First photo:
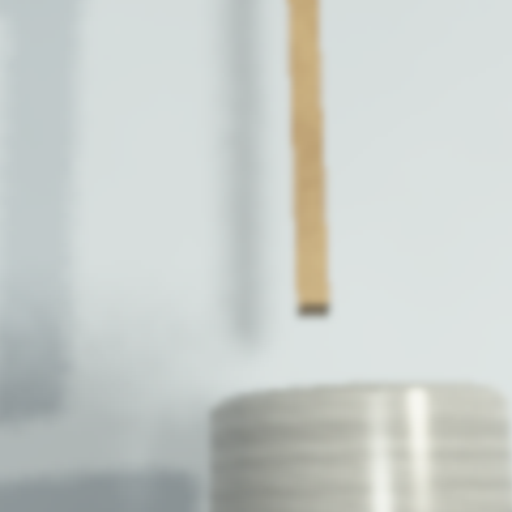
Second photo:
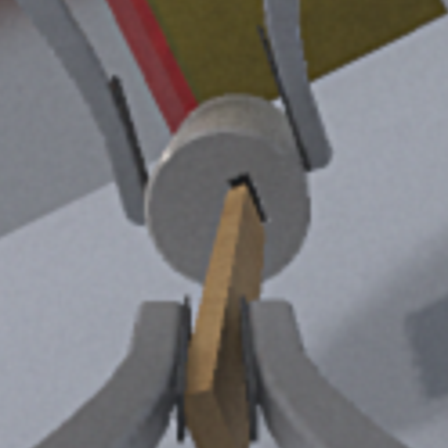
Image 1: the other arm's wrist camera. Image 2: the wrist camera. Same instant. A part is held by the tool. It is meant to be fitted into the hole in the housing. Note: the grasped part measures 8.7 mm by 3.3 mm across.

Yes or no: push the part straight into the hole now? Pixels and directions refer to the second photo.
Yes. It's lined up and straight, so slide it straight in.
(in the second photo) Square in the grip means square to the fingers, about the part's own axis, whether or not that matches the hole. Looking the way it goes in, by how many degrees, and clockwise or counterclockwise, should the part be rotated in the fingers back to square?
It should be rotated 21° clockwise back to square.
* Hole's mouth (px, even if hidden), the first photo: (317, 398)
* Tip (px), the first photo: (313, 311)
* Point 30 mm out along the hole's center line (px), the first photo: (307, 105)
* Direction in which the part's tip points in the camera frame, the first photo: [0.04, 0.97, -0.25]
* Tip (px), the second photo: (246, 212)
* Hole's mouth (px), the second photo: (247, 200)
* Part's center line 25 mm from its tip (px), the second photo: (239, 255)
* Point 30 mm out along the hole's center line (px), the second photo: (240, 248)
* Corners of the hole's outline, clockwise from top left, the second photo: (227, 180), (248, 172), (267, 221), (247, 228)
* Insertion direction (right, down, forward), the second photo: [0.10, -0.08, 0.99]
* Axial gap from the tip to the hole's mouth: 0.9 cm
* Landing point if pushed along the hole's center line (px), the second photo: (248, 200)
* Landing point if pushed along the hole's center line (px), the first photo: (315, 398)
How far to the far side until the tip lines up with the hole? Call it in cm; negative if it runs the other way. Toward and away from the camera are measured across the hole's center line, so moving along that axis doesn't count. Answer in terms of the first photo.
0.0
